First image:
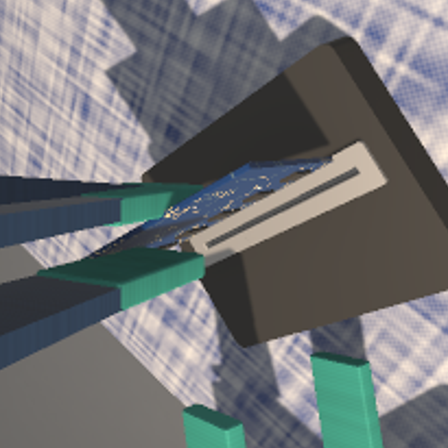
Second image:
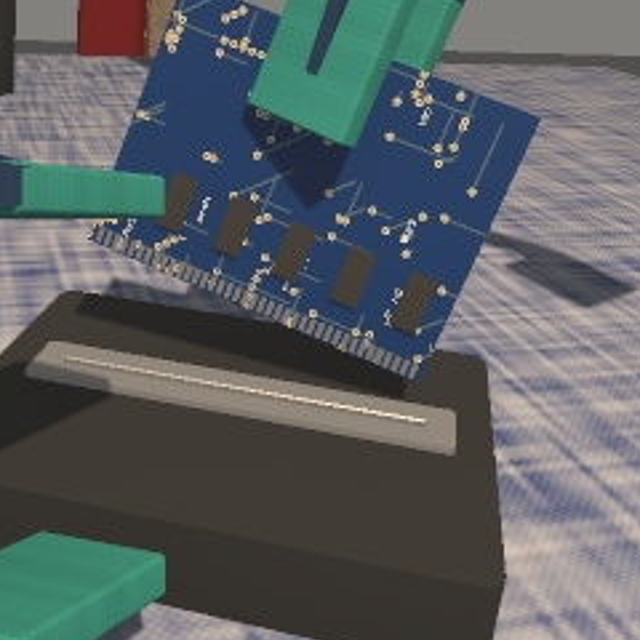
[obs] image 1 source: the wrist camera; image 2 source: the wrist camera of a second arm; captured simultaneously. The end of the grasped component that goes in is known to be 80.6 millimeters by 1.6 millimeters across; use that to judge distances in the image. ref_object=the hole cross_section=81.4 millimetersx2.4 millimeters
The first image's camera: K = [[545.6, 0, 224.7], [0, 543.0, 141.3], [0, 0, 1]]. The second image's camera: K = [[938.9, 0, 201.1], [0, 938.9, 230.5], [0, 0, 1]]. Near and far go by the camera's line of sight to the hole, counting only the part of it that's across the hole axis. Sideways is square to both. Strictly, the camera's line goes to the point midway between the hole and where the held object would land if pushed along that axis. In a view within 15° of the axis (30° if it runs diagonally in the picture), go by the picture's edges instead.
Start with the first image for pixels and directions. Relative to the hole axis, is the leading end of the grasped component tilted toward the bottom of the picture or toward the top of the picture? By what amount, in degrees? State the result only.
Down, 9°
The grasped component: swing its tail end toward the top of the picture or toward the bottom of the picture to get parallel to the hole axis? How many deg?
Down, 9°
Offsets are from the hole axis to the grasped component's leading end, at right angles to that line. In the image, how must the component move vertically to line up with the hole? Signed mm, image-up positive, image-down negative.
-8 mm
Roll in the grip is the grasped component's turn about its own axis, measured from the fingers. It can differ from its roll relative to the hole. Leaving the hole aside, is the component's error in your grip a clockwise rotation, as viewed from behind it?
No
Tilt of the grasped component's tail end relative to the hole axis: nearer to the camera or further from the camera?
Nearer
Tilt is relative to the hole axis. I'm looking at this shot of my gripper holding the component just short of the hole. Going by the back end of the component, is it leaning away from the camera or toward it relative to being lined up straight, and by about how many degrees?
Toward the camera, 17°
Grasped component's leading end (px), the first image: (235, 211)
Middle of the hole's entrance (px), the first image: (271, 213)
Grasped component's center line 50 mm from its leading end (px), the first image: (151, 231)
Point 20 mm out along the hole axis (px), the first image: (242, 235)
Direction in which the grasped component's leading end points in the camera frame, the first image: [0.48, 0.00, 0.88]
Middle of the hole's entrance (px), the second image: (237, 390)
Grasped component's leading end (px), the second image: (249, 308)
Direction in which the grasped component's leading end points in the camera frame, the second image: [-0.36, 0.91, 0.20]
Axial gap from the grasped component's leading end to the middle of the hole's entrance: 16 mm
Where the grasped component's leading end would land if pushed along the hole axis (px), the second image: (243, 373)
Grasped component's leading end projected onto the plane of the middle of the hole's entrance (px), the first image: (259, 194)
